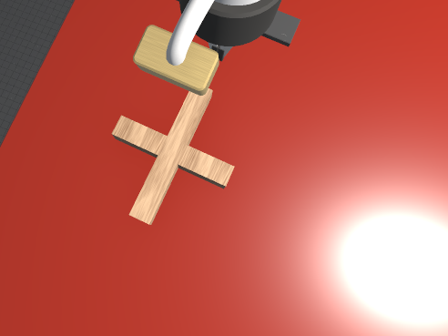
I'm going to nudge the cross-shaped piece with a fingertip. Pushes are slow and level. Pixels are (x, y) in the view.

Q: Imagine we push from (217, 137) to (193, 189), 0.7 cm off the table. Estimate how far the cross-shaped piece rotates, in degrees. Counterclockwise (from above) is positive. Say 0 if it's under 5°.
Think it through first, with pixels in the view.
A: In the view, it goes mostly down.
The center of mass is at (172, 152).
The push's line passes right of the center of mass.
Pushing down, right of the center of mass, turns it clockwise.
Answer: -31
